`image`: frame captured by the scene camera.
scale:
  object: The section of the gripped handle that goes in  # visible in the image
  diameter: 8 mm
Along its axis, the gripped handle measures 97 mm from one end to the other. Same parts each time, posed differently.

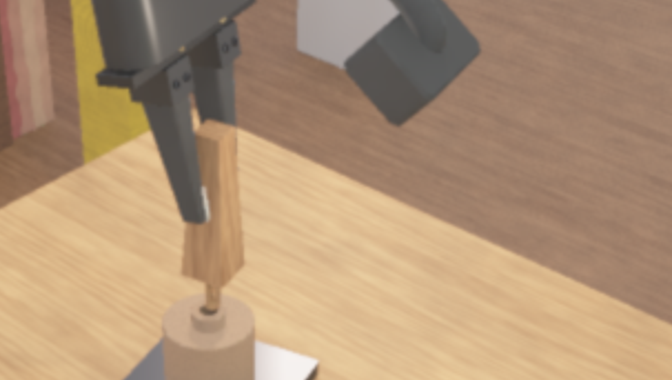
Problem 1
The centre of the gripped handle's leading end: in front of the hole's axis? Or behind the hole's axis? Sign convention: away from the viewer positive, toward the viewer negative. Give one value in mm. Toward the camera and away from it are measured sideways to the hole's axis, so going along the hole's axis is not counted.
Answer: 3

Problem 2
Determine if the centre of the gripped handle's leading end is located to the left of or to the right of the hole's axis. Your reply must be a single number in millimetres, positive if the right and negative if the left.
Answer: 2
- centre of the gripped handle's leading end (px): (212, 305)
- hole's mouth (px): (208, 309)
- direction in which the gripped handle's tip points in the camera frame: [-0.03, 0.85, 0.53]

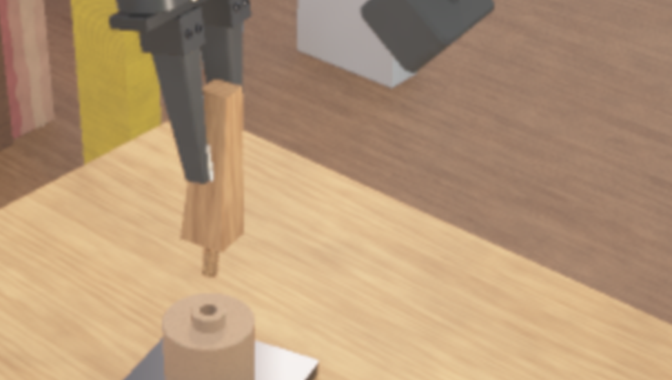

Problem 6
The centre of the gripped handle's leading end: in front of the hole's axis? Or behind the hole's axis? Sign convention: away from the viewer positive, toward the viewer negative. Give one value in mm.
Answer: 5

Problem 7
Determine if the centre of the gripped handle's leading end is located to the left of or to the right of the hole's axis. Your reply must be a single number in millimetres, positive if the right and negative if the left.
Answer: 1
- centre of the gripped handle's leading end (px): (210, 273)
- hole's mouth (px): (208, 309)
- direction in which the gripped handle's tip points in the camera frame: [-0.08, 0.88, 0.47]

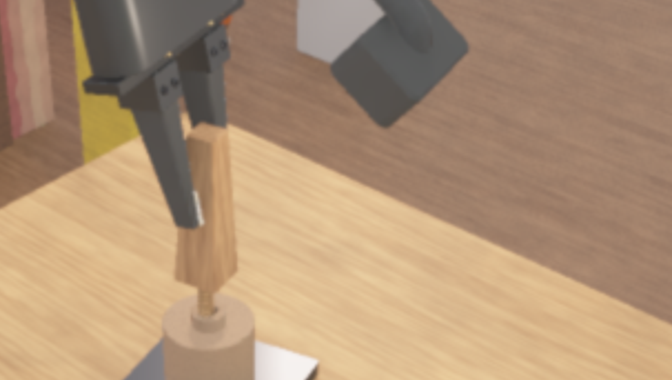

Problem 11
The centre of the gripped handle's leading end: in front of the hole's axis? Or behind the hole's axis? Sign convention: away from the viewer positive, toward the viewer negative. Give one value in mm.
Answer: -2

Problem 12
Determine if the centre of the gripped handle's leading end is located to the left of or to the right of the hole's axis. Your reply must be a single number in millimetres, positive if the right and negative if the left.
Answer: -1
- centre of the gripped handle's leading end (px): (205, 312)
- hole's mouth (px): (208, 309)
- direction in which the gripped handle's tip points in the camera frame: [-0.03, 0.87, 0.50]

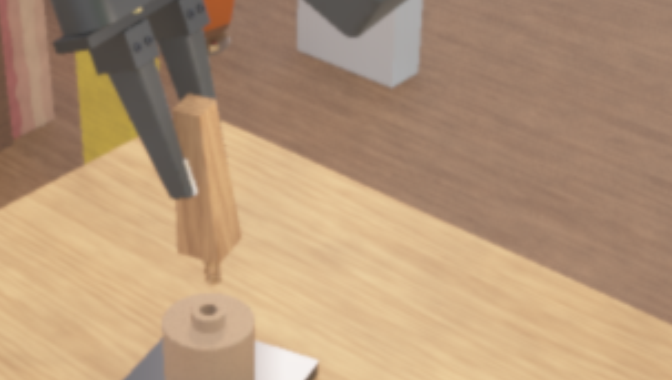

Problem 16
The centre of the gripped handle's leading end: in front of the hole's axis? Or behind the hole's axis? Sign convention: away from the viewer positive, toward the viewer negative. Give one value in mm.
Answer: -2

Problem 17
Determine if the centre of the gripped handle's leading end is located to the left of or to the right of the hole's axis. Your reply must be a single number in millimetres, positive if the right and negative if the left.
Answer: 3
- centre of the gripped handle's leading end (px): (213, 280)
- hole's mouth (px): (208, 309)
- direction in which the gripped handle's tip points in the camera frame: [0.06, 0.82, 0.57]

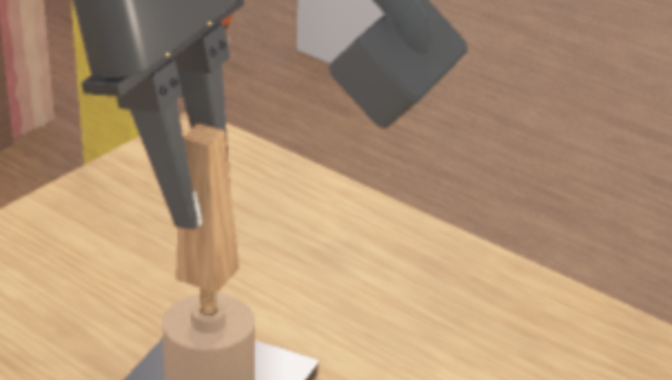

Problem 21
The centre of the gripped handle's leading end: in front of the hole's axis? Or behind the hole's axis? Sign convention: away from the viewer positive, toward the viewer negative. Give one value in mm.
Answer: 0

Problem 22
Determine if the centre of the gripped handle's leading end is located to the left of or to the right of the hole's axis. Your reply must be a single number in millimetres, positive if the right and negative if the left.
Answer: 0
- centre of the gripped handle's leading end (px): (208, 309)
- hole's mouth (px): (208, 309)
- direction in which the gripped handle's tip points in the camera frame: [0.00, 0.85, 0.53]

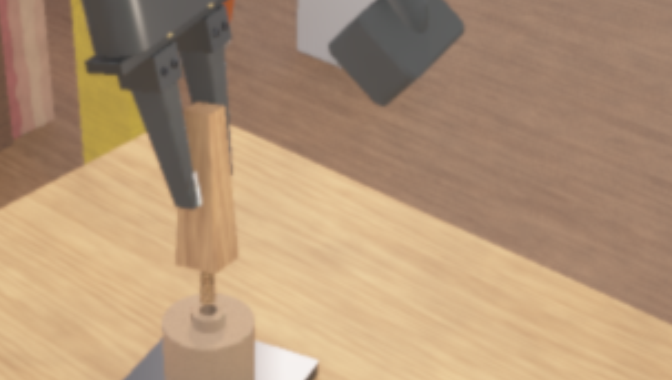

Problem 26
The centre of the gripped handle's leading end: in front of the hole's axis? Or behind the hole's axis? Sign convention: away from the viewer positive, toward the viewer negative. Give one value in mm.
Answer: 2

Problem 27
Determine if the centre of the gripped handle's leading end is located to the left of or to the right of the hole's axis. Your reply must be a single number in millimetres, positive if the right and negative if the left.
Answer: 0
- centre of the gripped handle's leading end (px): (207, 301)
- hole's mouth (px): (208, 309)
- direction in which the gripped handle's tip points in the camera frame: [0.00, 0.94, 0.35]

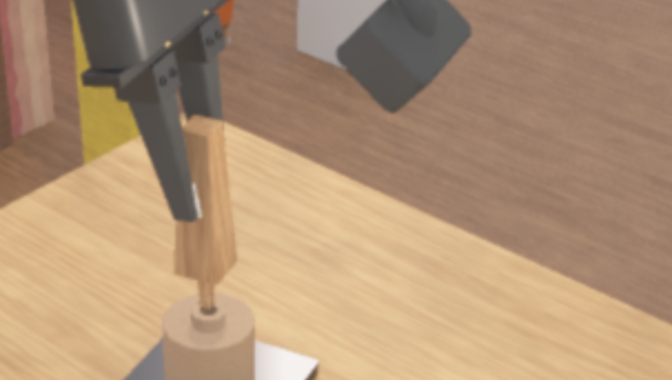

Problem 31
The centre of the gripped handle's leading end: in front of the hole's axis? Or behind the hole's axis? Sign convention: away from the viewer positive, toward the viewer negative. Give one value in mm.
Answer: -5

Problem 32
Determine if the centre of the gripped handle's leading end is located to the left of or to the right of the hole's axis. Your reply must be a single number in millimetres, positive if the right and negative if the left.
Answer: -1
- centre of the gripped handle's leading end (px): (206, 303)
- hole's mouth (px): (208, 309)
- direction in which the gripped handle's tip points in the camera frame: [0.00, 0.85, 0.53]

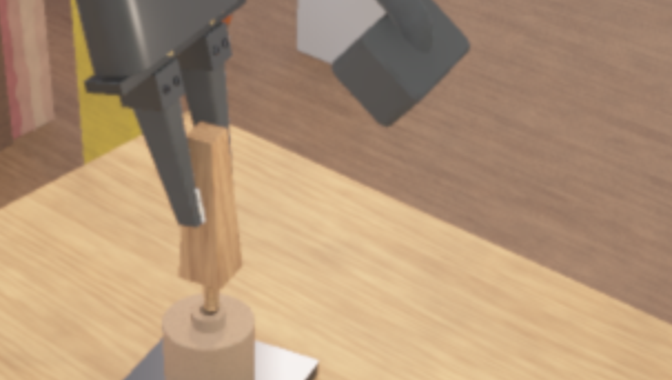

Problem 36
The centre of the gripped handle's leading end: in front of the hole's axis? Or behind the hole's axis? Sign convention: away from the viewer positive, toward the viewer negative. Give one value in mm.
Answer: 2

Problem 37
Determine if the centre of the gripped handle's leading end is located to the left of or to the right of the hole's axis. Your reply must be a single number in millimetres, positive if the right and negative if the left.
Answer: 2
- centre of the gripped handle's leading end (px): (211, 306)
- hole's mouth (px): (208, 309)
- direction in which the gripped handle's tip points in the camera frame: [0.00, 0.84, 0.54]
